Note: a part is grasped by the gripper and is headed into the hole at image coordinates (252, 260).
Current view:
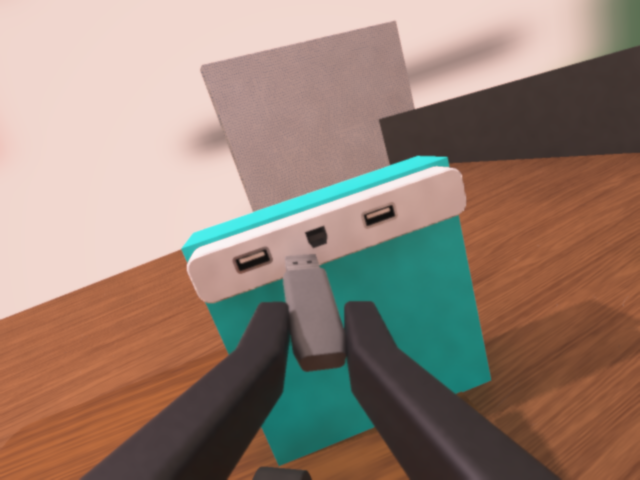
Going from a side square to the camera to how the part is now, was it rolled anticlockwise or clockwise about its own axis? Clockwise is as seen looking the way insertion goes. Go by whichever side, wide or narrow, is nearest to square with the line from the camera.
clockwise
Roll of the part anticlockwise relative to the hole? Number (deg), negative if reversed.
-15.8
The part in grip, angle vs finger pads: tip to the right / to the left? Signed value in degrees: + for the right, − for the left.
-8.9
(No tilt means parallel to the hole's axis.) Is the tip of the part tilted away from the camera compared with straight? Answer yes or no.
no
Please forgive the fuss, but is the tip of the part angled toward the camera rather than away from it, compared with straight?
Yes
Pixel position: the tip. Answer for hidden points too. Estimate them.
(300, 259)
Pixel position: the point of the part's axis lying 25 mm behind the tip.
(309, 300)
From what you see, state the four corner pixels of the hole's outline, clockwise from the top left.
(234, 259), (266, 248), (270, 260), (239, 271)
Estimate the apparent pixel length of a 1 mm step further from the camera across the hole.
2.5
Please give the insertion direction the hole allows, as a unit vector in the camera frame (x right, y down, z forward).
[-0.18, -0.24, 0.95]
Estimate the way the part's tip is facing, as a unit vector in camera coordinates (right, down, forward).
[-0.17, -0.49, 0.86]
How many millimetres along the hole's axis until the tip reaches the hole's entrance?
2.6 mm
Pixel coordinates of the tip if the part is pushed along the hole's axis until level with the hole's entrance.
(299, 257)
